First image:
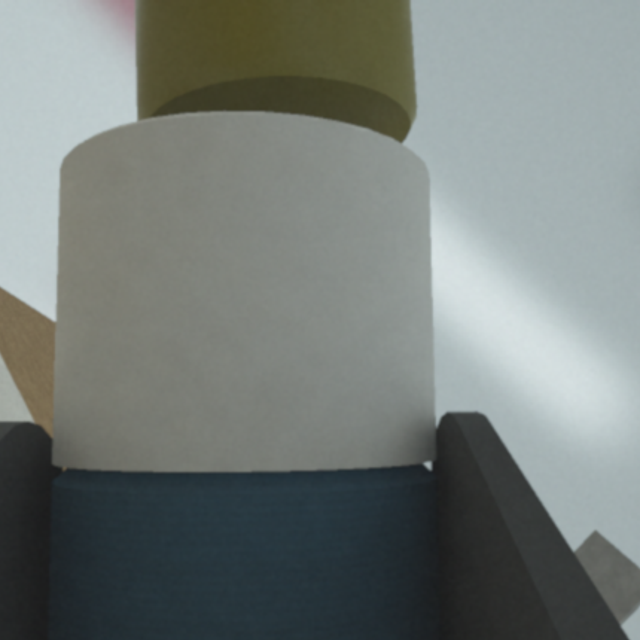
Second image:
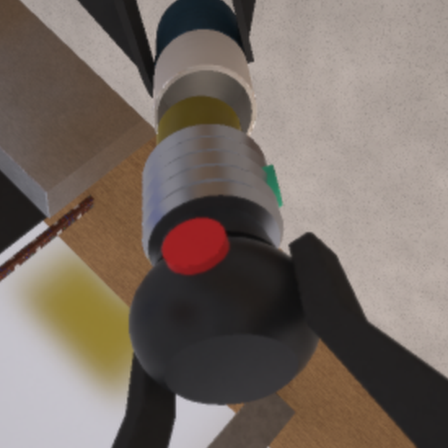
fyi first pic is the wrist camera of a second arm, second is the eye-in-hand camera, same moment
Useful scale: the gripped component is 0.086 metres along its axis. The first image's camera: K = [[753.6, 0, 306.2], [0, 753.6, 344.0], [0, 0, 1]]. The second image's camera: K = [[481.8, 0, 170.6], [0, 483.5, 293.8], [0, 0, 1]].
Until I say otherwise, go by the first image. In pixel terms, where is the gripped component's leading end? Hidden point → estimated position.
[278, 137]

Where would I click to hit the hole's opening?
[248, 182]

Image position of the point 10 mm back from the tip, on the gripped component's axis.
[274, 37]

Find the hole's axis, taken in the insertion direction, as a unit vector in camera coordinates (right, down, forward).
[0.01, 0.99, -0.10]

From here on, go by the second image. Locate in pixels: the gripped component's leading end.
[198, 134]

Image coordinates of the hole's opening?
[204, 117]

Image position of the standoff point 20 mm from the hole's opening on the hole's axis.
[207, 154]

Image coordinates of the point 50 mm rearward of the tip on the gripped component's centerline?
[213, 246]

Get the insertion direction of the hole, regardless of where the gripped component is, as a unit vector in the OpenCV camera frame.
[0.00, -0.76, 0.65]

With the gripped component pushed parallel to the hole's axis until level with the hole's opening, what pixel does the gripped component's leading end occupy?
[197, 125]

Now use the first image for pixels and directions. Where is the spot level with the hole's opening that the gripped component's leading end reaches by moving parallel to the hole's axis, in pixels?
[278, 188]

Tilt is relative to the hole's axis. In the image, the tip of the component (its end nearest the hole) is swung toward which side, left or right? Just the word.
right

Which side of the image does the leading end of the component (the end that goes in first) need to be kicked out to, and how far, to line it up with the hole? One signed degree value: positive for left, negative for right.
2°

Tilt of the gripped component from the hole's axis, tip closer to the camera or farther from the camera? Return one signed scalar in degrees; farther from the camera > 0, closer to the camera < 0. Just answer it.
-1

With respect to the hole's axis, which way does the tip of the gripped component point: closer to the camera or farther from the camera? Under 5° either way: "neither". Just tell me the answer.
neither

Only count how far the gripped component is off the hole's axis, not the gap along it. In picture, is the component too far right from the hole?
Yes

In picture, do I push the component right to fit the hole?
No

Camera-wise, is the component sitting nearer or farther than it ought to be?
farther

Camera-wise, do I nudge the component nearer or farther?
nearer
